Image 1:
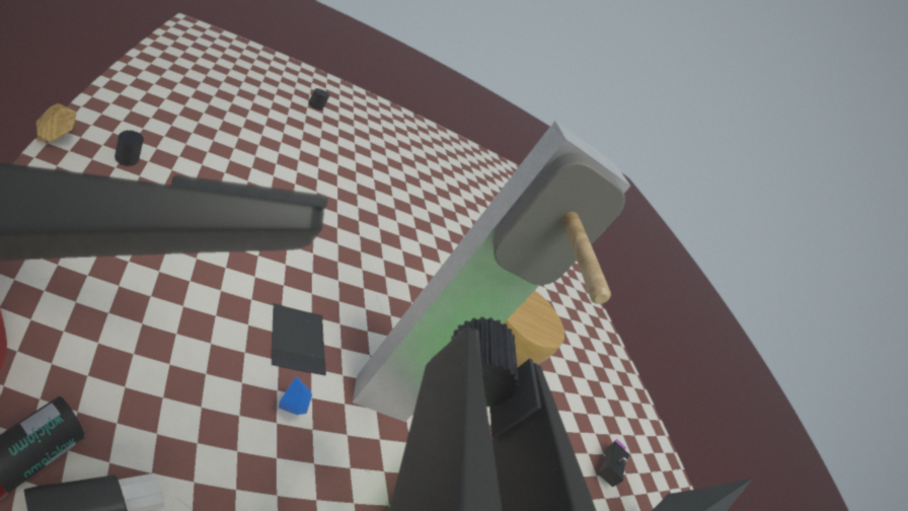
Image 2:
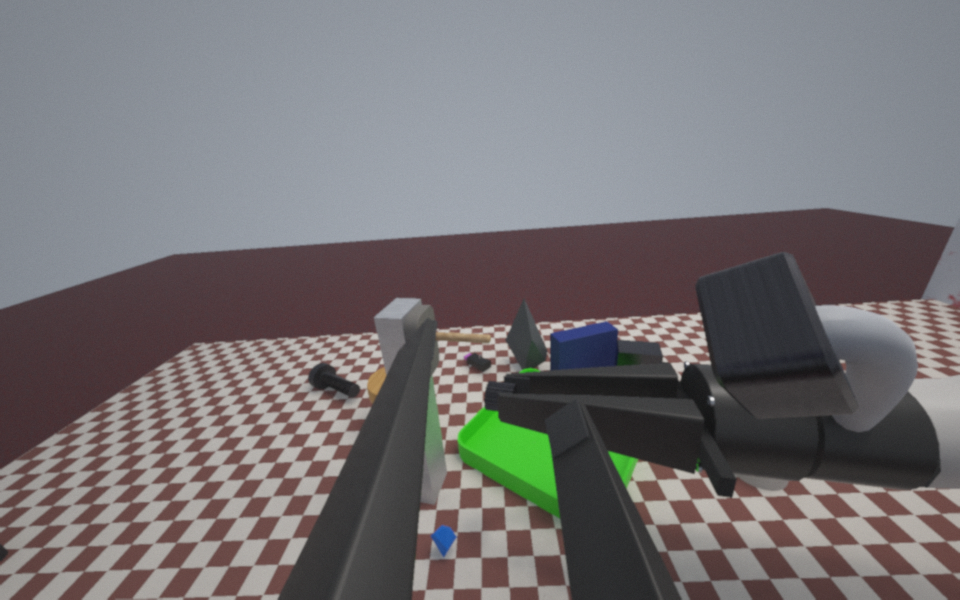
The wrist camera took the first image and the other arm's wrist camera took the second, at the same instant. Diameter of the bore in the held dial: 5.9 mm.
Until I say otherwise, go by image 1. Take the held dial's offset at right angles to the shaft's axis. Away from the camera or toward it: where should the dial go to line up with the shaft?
Toward it
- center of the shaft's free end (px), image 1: (601,298)

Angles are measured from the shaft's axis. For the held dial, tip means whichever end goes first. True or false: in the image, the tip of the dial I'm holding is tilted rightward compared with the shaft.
True
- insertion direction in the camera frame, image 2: [-0.97, -0.03, 0.25]
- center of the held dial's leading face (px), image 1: (483,340)
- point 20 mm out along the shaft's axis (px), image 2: (522,341)
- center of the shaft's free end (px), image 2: (490,339)
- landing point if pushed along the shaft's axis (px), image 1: (482,339)
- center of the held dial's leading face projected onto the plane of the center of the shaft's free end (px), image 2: (486,395)
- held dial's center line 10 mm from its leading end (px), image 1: (483,367)

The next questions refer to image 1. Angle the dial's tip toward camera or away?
toward

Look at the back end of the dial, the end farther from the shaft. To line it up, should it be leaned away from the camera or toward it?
Away
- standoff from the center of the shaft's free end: 0.6 mm
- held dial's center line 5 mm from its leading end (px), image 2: (495,396)
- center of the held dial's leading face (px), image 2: (487,395)
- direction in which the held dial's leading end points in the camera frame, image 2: [-0.96, -0.05, 0.29]
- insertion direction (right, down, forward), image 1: [-0.01, -0.58, 0.81]
